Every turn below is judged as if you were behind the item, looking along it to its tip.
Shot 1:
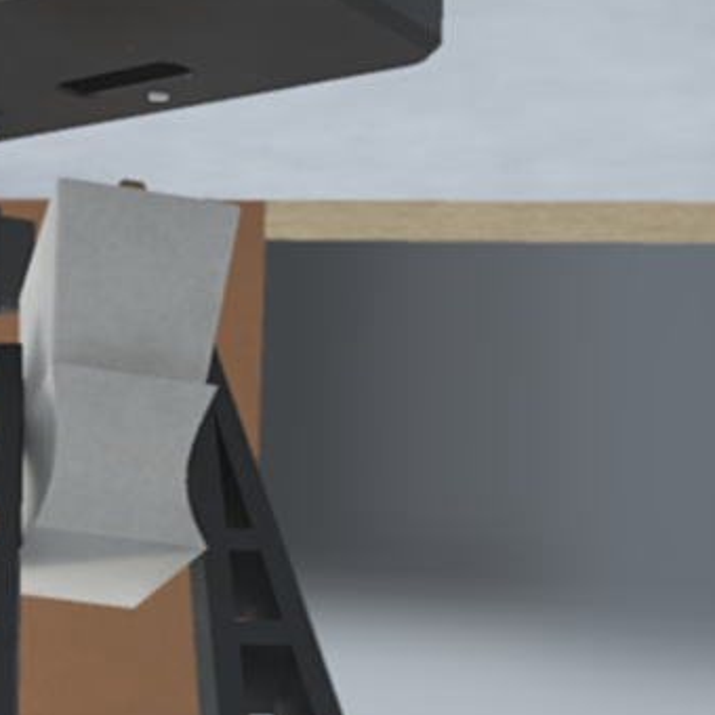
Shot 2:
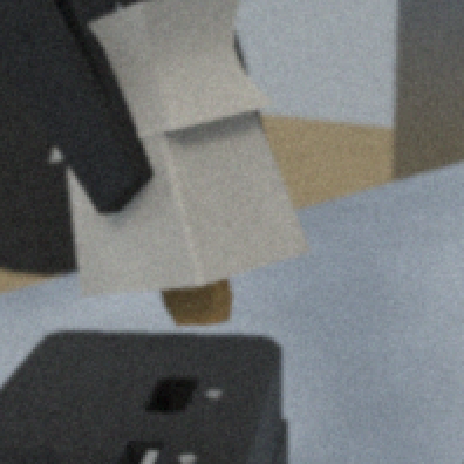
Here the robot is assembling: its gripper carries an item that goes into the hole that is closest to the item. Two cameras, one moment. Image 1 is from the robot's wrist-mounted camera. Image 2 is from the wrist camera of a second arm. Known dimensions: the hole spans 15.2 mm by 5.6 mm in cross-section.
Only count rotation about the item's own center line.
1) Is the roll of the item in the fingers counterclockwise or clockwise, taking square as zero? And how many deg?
clockwise, 8°
